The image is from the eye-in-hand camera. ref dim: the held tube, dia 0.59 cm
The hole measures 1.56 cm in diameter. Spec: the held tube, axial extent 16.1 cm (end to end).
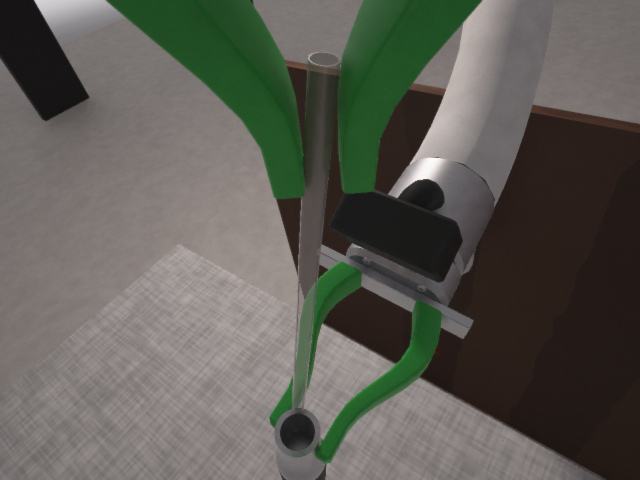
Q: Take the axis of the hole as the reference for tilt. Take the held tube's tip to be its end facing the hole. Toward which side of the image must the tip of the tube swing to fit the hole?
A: Right

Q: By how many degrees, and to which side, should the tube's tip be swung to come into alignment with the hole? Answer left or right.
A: 5 degrees, right

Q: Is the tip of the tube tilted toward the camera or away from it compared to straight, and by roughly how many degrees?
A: Toward the camera, 3°

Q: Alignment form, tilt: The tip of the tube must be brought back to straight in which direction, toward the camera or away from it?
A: The tip must be brought back 3° away from the camera.

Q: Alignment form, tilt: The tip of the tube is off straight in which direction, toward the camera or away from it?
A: The tip is off straight by 3° toward the camera.

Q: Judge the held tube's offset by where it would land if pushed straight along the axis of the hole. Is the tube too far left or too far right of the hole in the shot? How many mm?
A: Right, 2.0 mm

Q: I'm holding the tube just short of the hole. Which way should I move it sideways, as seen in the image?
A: Left.

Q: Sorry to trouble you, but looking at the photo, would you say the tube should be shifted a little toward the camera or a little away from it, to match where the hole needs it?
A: toward

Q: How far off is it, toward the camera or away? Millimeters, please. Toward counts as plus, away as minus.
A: -10.8 mm

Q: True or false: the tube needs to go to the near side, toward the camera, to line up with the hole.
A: True
